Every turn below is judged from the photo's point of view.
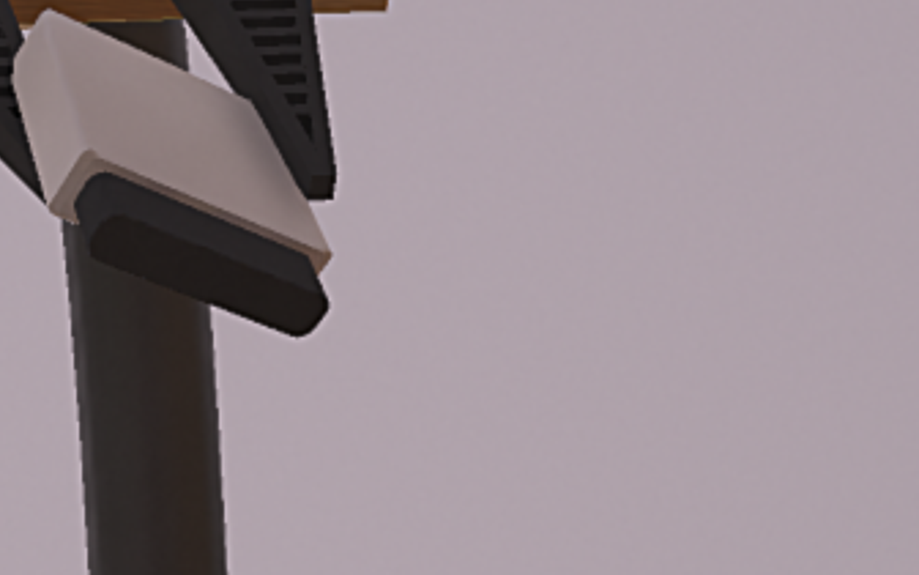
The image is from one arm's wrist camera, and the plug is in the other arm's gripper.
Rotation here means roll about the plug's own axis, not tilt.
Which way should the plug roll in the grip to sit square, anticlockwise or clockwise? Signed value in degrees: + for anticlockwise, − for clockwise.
26

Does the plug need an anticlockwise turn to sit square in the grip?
Yes
